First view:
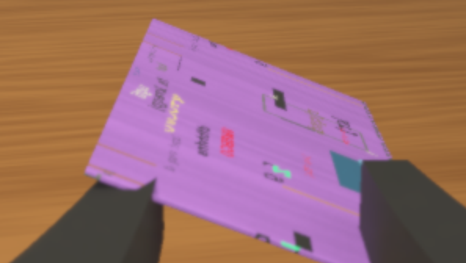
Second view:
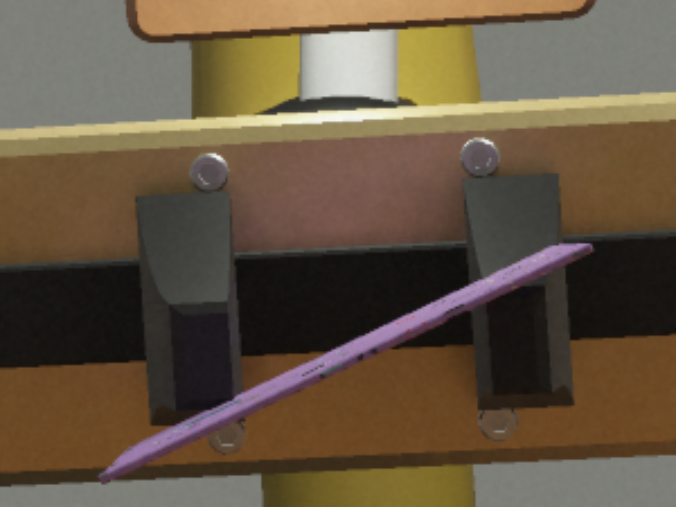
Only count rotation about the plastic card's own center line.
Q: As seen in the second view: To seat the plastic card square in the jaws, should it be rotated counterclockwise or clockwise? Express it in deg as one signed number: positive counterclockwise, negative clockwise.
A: -22

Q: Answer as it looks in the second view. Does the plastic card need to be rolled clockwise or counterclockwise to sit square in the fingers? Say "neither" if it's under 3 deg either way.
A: clockwise
